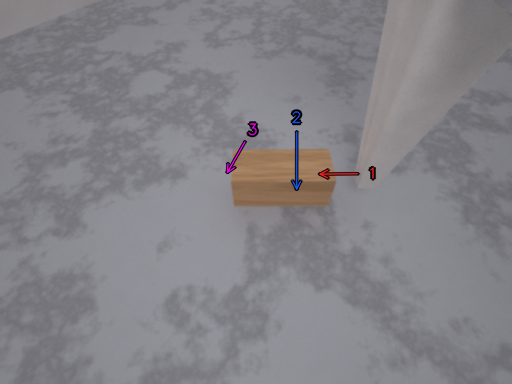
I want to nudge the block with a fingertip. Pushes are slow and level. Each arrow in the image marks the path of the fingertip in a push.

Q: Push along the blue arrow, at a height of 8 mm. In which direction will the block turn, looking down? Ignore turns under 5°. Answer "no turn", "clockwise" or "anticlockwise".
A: clockwise

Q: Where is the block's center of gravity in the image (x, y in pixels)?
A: (281, 178)
